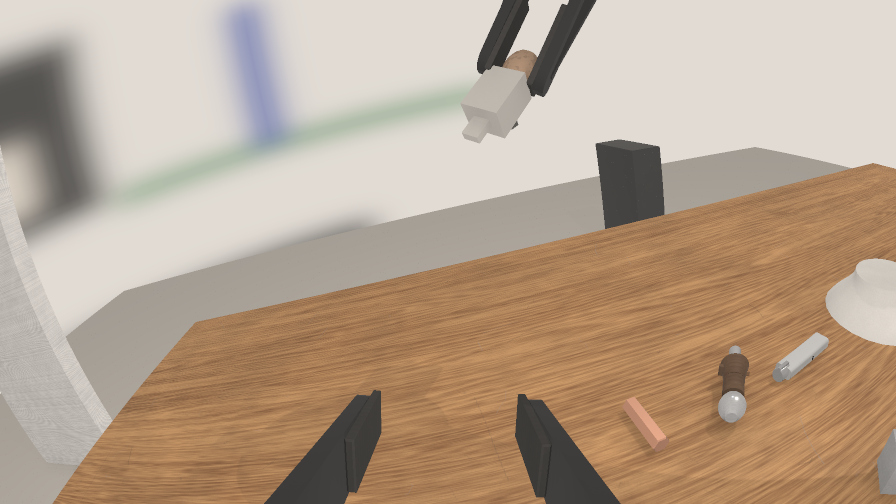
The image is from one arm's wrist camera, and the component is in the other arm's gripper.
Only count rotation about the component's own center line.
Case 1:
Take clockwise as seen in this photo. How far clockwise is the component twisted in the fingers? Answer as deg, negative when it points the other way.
-16
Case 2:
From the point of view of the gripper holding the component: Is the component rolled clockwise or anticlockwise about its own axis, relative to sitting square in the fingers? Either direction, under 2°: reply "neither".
Clockwise
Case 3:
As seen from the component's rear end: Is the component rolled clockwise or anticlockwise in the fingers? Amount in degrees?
16° clockwise
